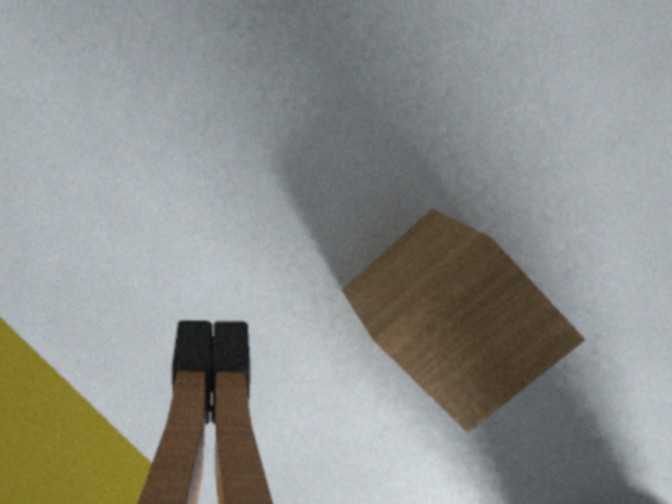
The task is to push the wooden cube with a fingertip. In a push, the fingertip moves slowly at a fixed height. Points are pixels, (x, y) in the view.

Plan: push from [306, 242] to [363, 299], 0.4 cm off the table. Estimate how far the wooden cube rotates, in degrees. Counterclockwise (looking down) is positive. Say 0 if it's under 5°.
30
